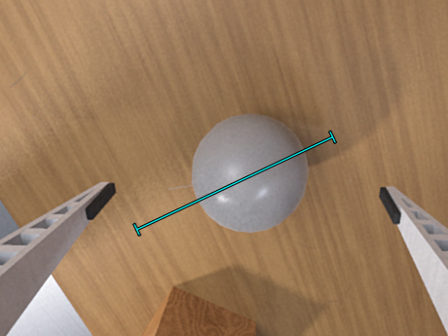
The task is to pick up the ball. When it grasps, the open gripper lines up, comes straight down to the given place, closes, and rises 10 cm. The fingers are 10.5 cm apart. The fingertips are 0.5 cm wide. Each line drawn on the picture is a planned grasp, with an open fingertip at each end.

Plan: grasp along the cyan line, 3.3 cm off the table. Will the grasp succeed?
Yes
